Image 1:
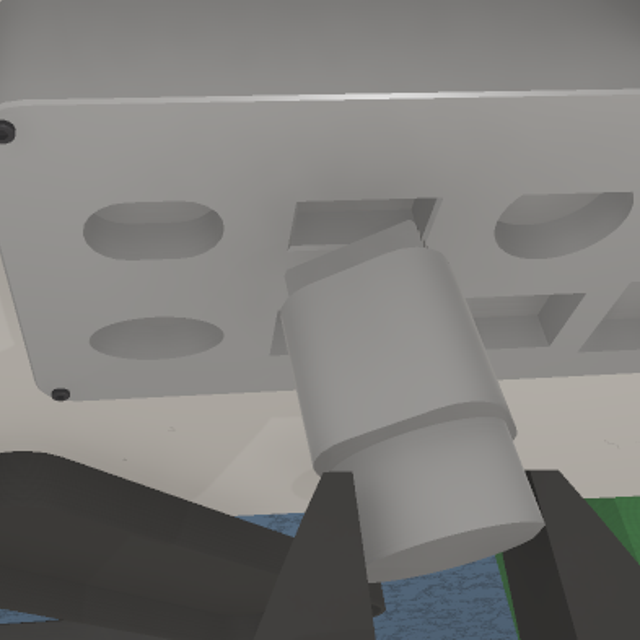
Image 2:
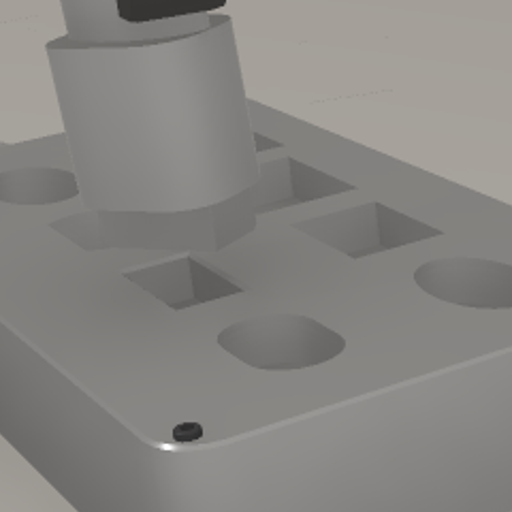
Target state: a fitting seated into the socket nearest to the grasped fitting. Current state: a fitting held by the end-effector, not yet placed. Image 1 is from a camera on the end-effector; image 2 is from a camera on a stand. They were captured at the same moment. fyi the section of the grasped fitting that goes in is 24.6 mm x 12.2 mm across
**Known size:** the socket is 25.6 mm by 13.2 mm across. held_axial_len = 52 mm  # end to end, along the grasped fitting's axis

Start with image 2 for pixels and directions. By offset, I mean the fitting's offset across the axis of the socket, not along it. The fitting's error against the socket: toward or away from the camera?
Toward
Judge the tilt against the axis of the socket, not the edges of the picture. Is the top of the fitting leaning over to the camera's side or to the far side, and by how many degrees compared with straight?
To the far side, 2 degrees.
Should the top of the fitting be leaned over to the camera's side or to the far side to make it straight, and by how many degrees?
To the camera's side, 2 degrees.
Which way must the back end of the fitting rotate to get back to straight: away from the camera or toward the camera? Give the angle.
Toward the camera, 2°
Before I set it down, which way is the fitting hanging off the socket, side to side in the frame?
Right
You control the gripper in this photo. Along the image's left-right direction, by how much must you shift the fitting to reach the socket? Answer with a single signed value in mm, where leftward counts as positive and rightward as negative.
+1 mm
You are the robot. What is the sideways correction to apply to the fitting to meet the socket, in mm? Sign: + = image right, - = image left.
-1 mm
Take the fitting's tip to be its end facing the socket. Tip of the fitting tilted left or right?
Right
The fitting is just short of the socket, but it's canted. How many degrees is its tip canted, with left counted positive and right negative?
-3°
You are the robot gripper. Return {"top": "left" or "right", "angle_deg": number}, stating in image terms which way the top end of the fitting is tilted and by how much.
{"top": "left", "angle_deg": 3}
